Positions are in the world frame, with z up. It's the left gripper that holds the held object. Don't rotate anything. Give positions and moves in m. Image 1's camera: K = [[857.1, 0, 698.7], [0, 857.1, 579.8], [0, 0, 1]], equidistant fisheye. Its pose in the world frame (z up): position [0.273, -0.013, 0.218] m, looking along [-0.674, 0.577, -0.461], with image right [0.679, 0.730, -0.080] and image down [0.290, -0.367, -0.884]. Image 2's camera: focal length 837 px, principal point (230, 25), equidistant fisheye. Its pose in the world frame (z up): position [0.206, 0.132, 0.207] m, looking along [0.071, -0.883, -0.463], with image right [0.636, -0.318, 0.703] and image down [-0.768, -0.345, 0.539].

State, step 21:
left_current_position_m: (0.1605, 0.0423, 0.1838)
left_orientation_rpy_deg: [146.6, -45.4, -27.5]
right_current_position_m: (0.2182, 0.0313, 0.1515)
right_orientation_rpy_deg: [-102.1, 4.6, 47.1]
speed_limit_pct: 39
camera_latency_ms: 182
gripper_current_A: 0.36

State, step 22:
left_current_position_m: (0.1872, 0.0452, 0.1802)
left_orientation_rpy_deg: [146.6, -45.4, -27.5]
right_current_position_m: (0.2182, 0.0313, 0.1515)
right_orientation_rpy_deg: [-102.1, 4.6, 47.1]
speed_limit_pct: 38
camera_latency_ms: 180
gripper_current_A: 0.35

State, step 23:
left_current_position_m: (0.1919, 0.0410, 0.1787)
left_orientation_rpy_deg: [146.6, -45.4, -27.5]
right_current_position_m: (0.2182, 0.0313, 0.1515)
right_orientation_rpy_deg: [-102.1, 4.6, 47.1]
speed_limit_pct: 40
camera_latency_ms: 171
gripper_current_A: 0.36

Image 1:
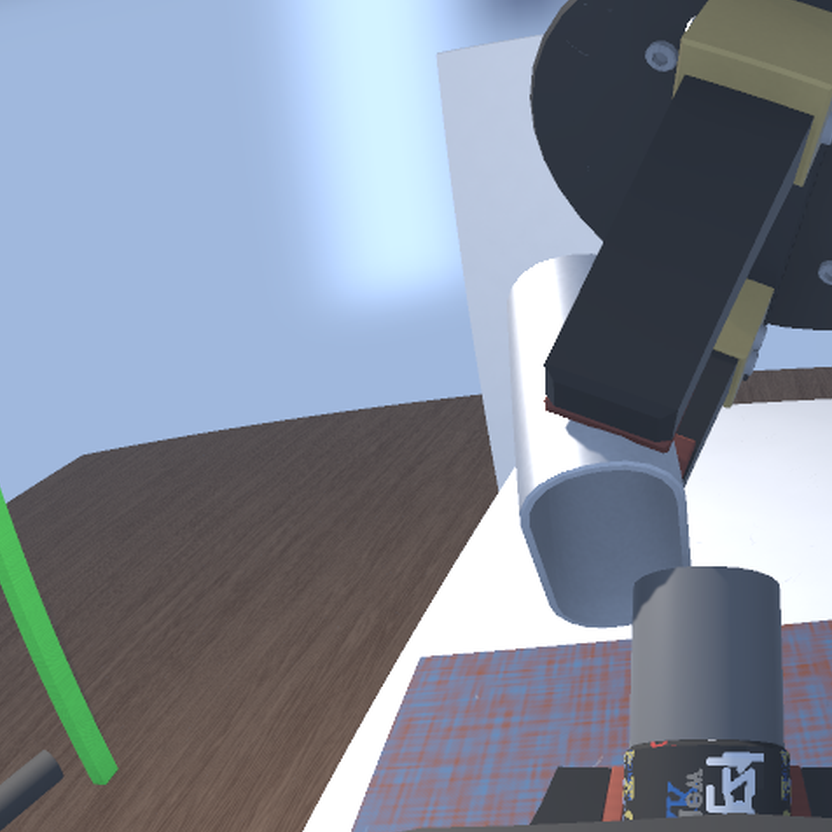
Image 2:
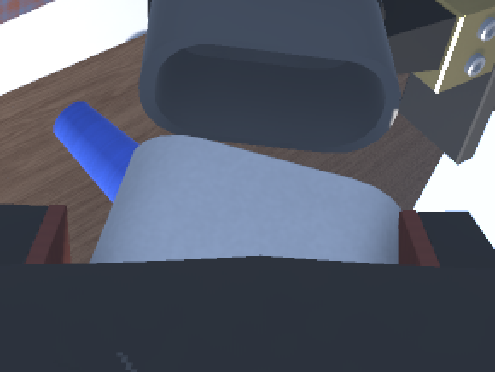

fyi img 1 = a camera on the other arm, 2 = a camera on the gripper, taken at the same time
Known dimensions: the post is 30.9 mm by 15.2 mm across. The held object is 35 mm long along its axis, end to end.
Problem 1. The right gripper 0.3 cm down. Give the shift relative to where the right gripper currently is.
(0.0000, 0.0000, -0.0030)

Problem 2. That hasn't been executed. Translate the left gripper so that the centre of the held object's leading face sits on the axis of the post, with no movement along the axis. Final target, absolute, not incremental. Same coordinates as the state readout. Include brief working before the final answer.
Now at (0.1919, 0.0410, 0.1787)
Move by (0.0066, 0.0082, -0.0016)
x: 0.1919 + 0.0066 = 0.1985
y: 0.0410 + 0.0082 = 0.0492
z: 0.1787 - 0.0016 = 0.1771
=> (0.1985, 0.0492, 0.1771)

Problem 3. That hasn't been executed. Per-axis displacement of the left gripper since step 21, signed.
(0.0314, -0.0013, -0.0051)
